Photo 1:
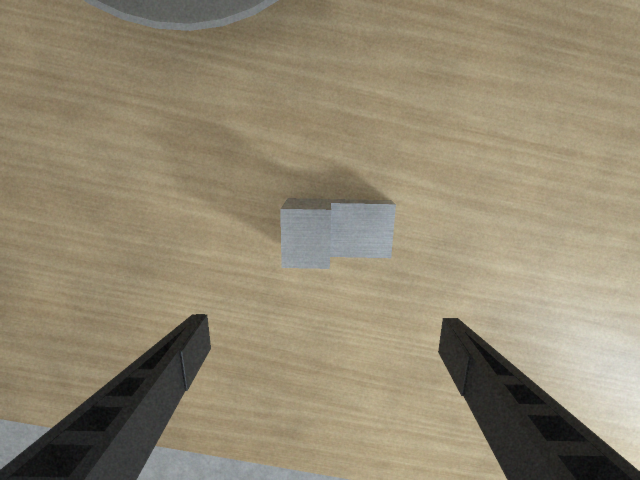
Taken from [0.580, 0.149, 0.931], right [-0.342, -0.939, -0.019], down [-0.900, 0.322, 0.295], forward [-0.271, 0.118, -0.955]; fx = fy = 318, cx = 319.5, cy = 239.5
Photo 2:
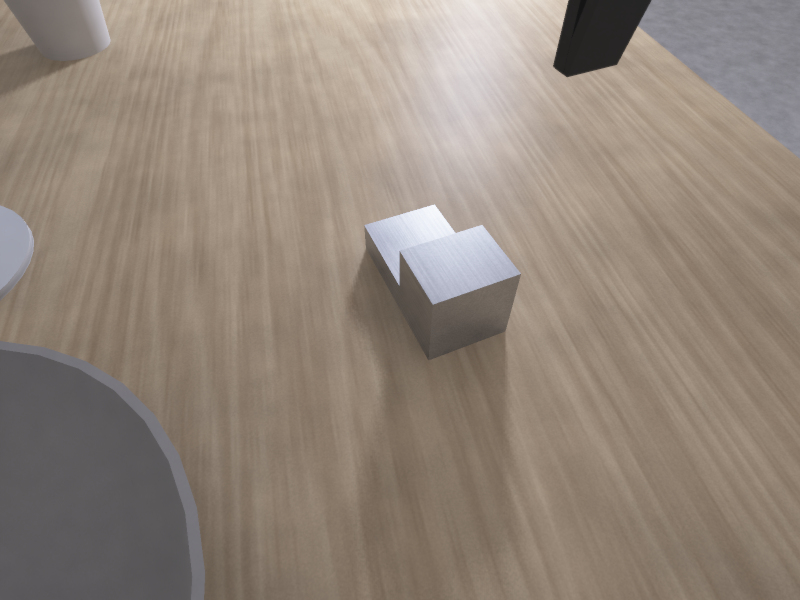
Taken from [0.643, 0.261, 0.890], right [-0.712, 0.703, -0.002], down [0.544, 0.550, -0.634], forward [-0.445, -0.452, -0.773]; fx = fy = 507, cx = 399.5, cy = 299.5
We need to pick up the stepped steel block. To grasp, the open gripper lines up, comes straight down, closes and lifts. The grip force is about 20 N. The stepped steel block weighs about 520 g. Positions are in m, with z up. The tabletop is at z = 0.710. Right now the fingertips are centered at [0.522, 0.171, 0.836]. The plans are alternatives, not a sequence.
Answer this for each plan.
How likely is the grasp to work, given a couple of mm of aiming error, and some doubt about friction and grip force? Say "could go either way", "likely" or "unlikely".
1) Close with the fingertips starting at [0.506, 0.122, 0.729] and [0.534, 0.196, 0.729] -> could go either way
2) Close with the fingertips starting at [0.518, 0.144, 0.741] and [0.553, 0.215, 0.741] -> likely
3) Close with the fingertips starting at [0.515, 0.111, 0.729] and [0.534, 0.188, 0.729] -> unlikely
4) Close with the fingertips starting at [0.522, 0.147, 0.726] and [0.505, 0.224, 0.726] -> unlikely
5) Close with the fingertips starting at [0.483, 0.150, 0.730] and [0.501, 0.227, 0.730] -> unlikely
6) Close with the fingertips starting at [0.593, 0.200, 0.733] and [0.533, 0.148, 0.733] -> unlikely
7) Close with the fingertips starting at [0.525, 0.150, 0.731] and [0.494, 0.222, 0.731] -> unlikely
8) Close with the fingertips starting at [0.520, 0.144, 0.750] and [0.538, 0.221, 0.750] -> unlikely
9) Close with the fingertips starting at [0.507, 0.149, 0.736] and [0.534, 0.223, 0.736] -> likely
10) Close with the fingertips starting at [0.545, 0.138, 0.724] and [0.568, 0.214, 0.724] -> unlikely
